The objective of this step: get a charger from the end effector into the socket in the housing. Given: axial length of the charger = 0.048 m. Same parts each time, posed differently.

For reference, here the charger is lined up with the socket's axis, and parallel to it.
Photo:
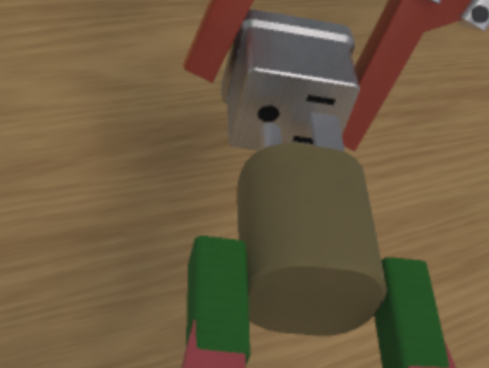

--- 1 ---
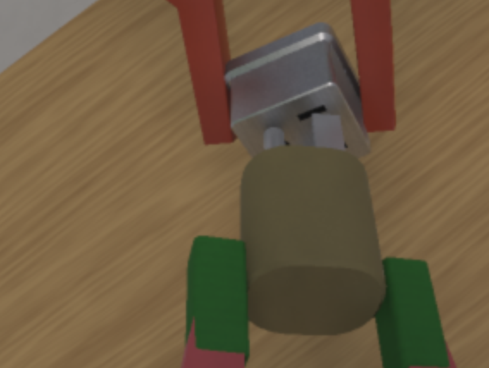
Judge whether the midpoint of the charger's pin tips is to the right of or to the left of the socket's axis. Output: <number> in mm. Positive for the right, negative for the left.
-0.8

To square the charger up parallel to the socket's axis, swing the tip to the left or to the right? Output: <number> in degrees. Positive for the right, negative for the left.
-1

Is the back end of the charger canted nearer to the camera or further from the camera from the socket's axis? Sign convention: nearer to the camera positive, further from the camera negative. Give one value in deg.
1

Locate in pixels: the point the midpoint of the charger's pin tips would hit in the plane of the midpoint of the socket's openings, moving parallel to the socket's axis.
(298, 132)

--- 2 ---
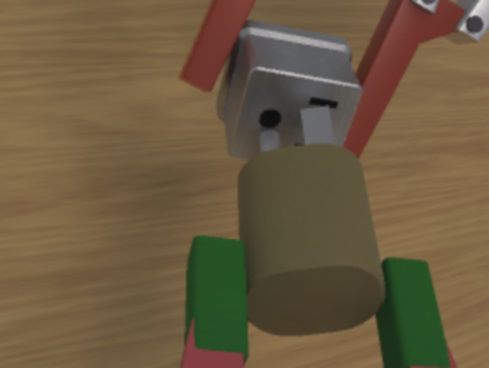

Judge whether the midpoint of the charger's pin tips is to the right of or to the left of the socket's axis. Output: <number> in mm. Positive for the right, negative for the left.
-0.6

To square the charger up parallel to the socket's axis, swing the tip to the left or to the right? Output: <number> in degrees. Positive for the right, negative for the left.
-5

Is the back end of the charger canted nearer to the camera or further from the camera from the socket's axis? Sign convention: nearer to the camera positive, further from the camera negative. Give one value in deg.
-8

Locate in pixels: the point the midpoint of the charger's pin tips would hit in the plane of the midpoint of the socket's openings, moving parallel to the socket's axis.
(293, 130)

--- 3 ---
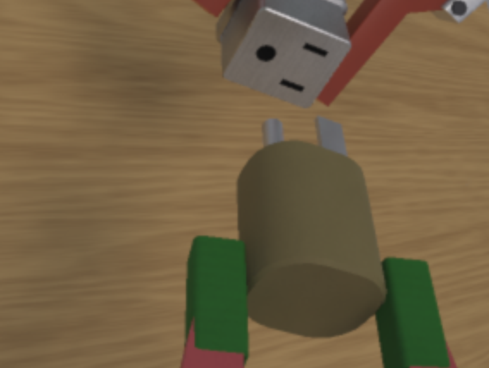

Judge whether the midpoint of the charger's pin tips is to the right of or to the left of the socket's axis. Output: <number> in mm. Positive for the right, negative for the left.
-0.2

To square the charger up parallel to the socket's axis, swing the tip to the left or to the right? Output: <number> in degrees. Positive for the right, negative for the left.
0

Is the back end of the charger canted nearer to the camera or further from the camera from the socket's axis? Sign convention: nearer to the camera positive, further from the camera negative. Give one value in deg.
0

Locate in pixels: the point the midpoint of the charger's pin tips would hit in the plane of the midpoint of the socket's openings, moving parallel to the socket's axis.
(285, 61)

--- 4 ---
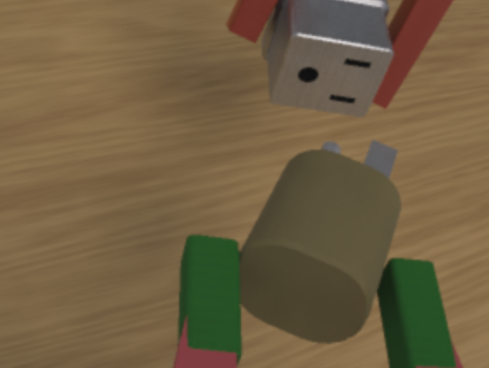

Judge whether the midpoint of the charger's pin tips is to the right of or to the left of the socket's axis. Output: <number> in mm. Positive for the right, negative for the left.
3.3

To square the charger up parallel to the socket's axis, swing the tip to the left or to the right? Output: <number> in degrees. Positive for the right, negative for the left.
-17

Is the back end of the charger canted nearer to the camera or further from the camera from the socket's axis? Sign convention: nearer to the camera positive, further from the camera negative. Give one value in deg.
18

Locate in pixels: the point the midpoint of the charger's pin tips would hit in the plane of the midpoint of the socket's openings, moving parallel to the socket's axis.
(344, 86)

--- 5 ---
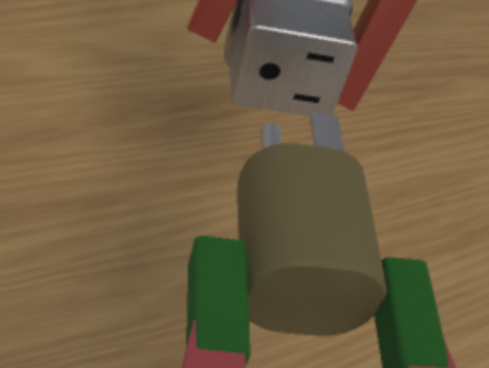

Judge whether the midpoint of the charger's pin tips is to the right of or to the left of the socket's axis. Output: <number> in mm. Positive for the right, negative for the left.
-1.4

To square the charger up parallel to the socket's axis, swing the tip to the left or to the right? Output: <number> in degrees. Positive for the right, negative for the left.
0

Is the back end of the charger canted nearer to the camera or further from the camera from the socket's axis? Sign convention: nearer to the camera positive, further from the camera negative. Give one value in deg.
0

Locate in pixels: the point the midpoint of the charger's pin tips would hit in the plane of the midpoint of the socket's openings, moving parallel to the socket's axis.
(289, 87)
